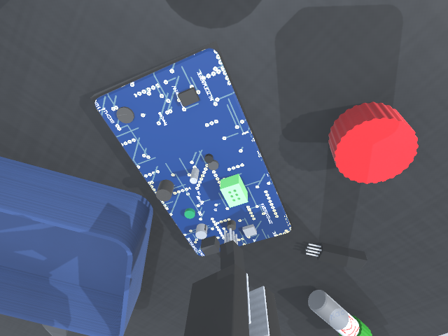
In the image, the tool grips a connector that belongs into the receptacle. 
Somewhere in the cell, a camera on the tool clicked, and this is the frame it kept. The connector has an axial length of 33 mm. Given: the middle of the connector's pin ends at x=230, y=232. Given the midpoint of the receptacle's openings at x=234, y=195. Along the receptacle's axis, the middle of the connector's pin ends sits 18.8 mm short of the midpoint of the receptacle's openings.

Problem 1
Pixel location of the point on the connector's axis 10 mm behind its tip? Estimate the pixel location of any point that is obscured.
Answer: x=231, y=253
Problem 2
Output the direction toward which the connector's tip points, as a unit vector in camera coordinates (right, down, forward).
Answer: [-0.04, -0.67, 0.74]
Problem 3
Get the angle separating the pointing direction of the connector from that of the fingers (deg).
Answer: 6.1 degrees
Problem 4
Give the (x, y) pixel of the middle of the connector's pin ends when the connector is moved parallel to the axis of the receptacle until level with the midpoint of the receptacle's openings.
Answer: x=231, y=204
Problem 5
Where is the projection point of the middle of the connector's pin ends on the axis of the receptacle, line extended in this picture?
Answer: x=234, y=223
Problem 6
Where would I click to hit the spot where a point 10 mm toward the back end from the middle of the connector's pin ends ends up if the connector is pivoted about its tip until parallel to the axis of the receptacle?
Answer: x=230, y=250
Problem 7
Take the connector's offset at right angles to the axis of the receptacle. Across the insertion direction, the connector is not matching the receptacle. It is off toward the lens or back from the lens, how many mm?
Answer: Back from the lens, 5.2 mm.
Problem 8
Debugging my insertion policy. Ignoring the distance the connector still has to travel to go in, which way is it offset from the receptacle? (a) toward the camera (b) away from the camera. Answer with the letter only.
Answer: b
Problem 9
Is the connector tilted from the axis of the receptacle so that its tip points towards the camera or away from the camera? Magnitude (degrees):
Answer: towards, 10.1 degrees
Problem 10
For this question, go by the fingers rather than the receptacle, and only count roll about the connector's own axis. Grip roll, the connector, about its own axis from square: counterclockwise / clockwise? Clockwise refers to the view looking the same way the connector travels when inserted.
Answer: clockwise
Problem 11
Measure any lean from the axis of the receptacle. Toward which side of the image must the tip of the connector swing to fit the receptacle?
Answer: Right
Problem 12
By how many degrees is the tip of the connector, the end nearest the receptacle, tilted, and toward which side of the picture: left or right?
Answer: 3.9° to the left
